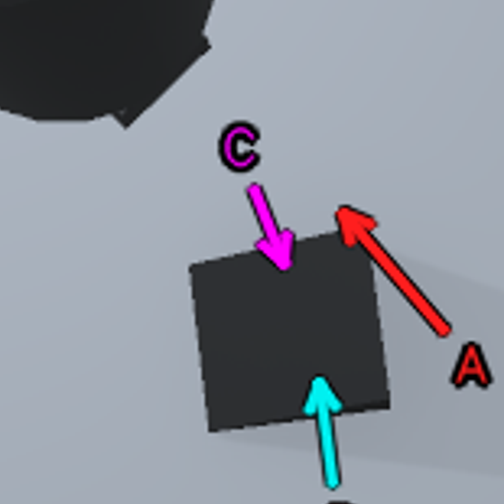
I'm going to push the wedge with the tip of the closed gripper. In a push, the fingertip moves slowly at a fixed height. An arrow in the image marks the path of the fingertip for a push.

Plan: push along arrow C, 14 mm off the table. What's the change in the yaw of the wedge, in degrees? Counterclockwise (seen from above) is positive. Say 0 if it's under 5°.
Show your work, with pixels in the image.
The push goes from [254, 189] to [284, 263].
In the image, it goes mostly down.
The center of mass is at [312, 329].
The push's line passes through the center of mass.
Pushing down, through the center of mass, slides it with almost no turn.
Answer: 0
